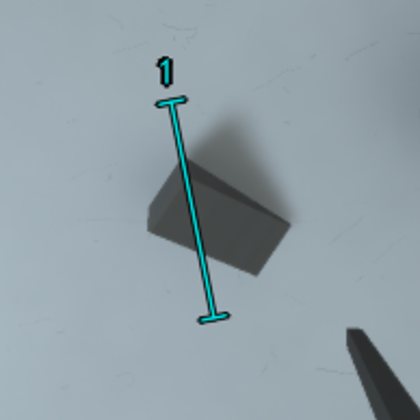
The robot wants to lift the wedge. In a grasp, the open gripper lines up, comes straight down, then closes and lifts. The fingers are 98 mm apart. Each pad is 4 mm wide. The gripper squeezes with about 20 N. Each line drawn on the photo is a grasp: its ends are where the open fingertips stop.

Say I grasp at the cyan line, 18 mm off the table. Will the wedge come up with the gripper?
No
